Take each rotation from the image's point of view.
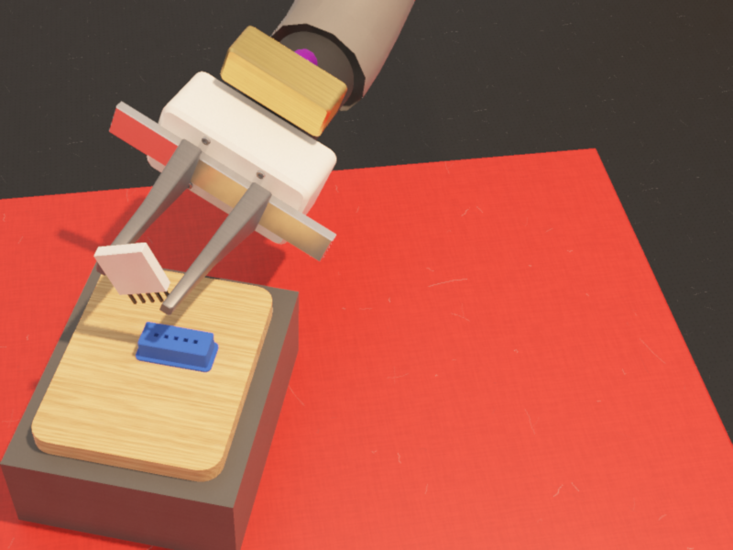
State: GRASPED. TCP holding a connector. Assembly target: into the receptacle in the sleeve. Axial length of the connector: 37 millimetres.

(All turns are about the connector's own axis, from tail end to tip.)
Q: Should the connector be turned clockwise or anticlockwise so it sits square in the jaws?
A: Clockwise
